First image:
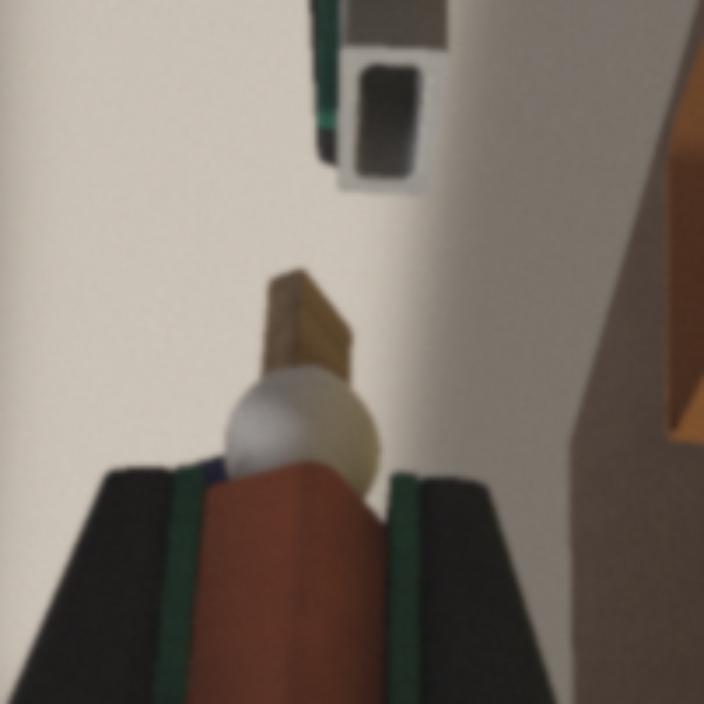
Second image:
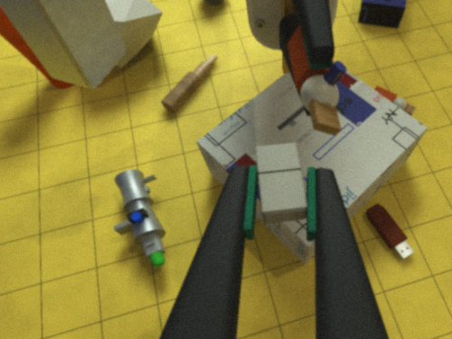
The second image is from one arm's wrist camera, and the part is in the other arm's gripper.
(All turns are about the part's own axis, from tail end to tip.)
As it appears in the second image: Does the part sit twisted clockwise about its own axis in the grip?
yes

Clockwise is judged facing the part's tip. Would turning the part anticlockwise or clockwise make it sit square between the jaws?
anticlockwise

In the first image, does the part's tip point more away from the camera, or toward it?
away

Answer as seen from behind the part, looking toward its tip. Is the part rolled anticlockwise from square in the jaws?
yes

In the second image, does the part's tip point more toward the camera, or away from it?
toward

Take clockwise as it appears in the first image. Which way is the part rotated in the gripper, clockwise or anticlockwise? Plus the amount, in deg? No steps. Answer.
anticlockwise, 30°
